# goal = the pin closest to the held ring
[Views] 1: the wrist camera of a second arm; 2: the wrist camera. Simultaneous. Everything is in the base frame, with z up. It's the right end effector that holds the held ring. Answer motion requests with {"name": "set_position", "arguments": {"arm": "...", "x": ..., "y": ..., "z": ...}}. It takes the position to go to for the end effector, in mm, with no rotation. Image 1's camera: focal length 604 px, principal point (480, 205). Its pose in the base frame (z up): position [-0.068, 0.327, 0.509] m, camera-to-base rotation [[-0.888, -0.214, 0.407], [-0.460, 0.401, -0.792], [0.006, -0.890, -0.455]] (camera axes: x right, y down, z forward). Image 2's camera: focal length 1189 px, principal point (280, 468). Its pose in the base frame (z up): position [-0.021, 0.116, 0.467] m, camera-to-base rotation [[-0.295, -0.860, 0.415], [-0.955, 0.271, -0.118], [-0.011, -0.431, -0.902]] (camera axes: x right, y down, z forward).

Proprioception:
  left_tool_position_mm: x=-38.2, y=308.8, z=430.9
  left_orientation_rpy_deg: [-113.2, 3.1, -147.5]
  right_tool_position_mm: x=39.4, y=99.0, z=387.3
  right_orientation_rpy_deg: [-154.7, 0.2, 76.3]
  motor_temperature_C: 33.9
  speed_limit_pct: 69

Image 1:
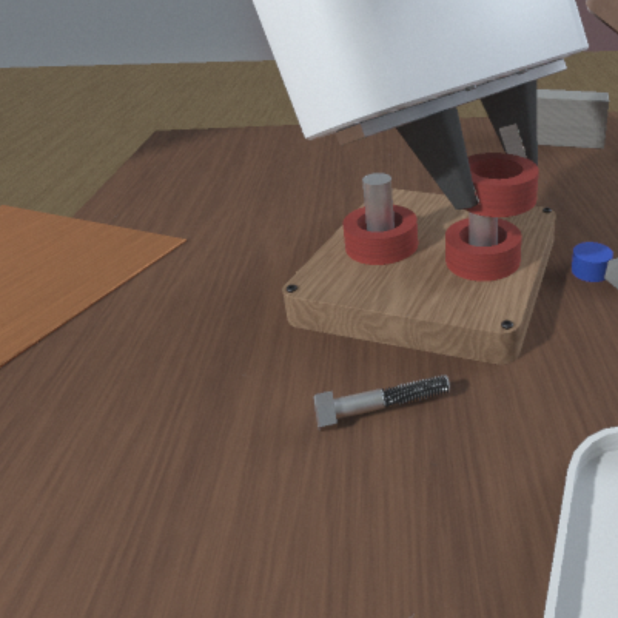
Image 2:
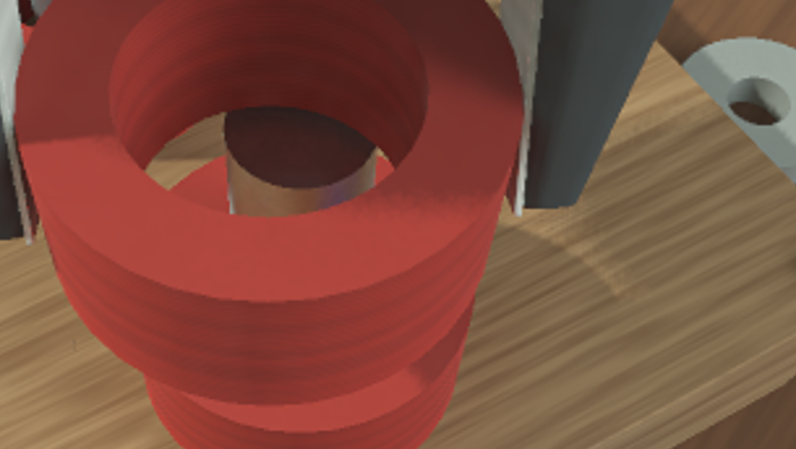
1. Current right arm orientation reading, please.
[-154.7, 0.2, 76.3]

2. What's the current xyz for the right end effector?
x=39.4, y=99.0, z=387.3
